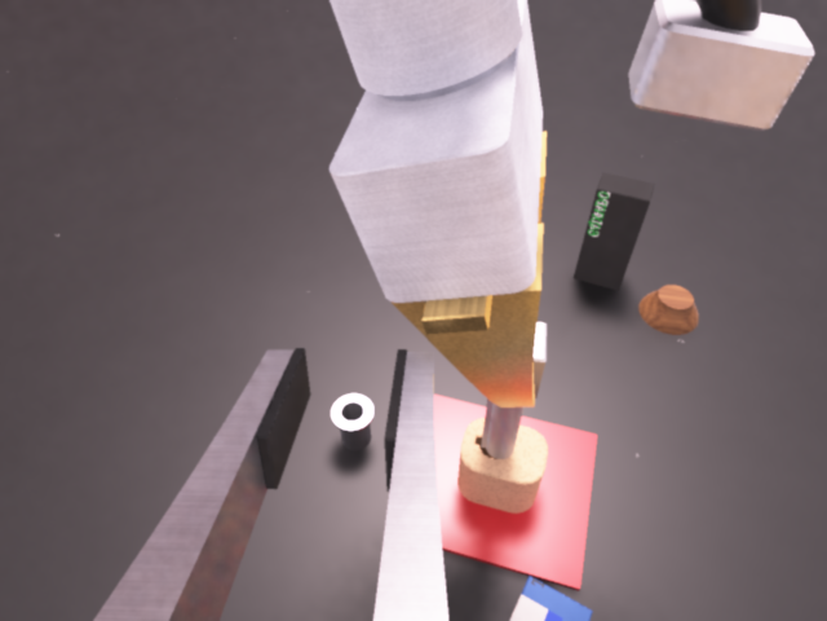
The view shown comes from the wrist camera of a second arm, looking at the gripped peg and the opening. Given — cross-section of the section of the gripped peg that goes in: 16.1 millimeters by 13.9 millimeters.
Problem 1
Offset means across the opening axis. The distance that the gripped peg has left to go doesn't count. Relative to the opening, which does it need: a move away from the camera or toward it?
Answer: away
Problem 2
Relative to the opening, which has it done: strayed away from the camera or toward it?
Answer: toward
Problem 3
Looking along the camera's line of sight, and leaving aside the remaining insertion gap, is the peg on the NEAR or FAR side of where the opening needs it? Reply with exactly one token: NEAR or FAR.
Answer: NEAR
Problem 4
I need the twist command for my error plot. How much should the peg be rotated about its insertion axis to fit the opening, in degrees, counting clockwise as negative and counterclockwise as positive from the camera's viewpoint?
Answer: -7°
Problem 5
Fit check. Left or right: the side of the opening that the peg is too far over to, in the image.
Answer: Right
